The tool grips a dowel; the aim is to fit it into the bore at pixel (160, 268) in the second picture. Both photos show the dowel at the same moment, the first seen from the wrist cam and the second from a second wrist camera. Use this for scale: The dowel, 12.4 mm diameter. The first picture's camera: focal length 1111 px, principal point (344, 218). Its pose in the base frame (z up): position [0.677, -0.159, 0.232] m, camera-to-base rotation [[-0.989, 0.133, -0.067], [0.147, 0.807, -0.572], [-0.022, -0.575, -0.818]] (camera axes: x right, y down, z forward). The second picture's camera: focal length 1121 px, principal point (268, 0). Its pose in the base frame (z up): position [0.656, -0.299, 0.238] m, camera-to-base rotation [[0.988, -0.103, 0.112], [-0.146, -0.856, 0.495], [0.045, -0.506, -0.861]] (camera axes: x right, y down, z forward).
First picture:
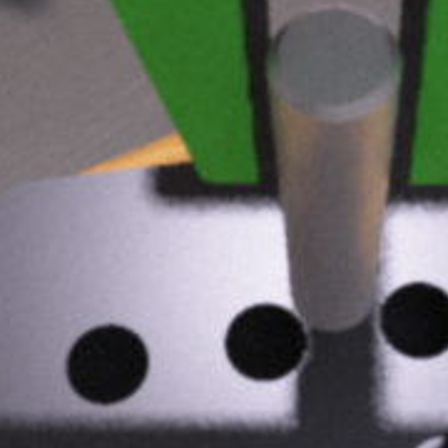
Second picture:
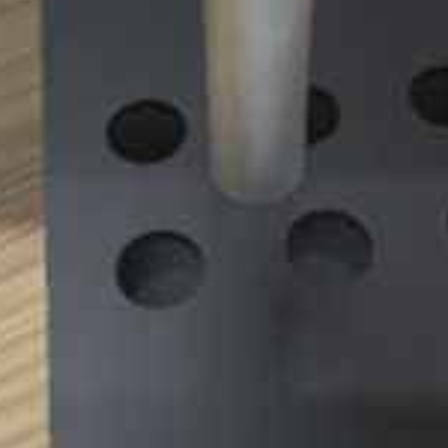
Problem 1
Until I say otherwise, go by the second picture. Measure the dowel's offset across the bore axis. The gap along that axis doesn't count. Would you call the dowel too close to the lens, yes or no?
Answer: No

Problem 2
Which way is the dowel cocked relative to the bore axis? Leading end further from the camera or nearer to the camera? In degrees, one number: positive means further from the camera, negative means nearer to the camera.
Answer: 0
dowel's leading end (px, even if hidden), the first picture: (332, 292)
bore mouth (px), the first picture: (420, 320)
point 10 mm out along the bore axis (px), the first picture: (424, 301)
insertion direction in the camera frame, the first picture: [-0.01, 0.38, 0.92]
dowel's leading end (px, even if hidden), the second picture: (257, 169)
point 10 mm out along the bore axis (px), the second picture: (155, 232)
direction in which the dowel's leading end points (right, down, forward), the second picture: [-0.01, 0.68, 0.73]
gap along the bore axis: 22.0 mm
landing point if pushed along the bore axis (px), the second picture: (256, 253)
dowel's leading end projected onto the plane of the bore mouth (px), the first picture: (332, 335)

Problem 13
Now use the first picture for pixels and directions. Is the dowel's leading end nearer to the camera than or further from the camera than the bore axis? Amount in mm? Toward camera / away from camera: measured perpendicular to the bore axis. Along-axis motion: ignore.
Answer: 4.6 mm nearer

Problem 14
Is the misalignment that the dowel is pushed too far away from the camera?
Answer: No
